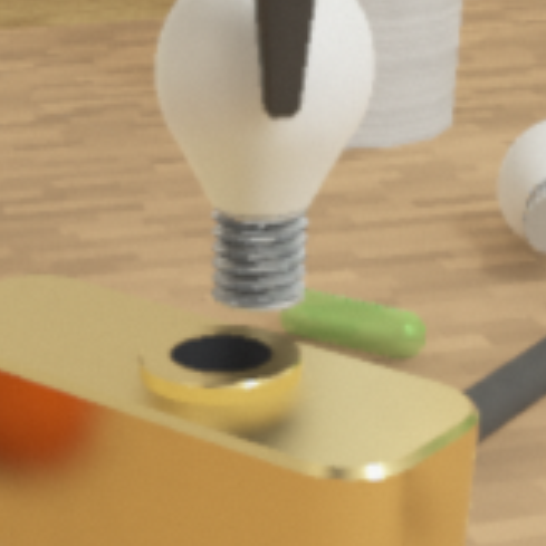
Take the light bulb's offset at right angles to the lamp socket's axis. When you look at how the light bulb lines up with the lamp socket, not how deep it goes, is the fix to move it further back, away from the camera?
No

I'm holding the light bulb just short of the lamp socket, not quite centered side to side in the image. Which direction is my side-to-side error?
Rightward.

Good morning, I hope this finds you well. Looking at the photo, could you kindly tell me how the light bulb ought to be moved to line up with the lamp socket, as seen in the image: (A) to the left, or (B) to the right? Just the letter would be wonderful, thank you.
A
